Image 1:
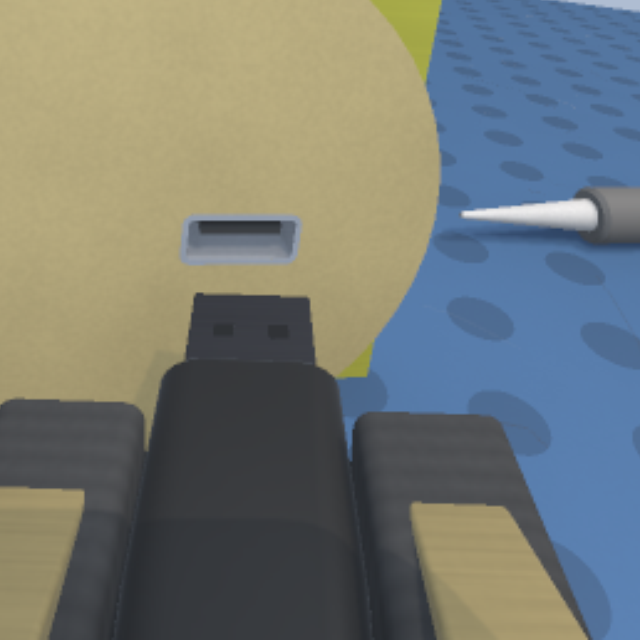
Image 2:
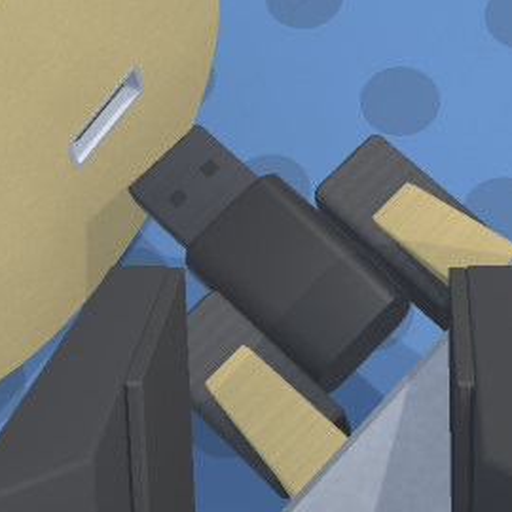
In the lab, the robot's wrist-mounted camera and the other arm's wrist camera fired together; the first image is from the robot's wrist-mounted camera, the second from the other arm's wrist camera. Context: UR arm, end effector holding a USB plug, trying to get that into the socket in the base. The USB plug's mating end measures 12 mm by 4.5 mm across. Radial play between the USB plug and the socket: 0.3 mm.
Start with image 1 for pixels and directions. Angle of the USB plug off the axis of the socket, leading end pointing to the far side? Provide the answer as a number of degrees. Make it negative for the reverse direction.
4
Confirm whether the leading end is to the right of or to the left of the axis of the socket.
Left
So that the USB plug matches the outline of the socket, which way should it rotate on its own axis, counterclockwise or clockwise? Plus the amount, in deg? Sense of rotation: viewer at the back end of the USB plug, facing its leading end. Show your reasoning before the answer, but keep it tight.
Across its leading end, its midline runs from [194, 309] to [308, 313]
Matched to the socket, that would run from [194, 305] to [308, 318]
So it's rolled about 5° counterclockwise
Final answer: Clockwise, 5 deg
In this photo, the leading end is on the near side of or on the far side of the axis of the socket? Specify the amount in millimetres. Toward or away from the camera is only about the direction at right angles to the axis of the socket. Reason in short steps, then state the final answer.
Image 1: leading end at [251, 311], socket at [241, 239]
Image 2: leading end at [166, 162], socket at [106, 117]
Let g be the gap along the axis, d the offset away from image 1's camera, and s the offset to the right in image 1
s ≈ -1.2 mm
In image 1 it looks 7.3 mm out along the axis: 0.57 g + 0.82 d + 0.01 s = 7.3
In image 2 it looks 9.1 mm out along the axis: 0.91 g + 0.42 d = 9.1
Solving: g = 8.7 mm, d = 2.9 mm
Final answer: Far side, 2.9 mm
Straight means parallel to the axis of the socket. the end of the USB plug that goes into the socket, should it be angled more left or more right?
left
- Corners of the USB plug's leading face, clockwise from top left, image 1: [194, 291], [309, 295], [307, 331], [194, 327]
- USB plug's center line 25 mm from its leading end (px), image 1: [245, 550]
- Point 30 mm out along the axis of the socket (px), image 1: [311, 469]
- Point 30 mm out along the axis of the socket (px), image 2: [307, 233]
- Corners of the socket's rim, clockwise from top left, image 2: [134, 69], [140, 90], [78, 165], [70, 145]
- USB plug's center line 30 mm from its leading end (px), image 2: [336, 317]
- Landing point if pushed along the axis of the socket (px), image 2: [110, 129]
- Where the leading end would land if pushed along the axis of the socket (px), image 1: [237, 262]
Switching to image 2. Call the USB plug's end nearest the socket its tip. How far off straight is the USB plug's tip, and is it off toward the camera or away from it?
4°, away from the camera
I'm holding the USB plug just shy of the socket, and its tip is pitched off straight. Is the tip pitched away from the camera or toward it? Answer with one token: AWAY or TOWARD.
AWAY
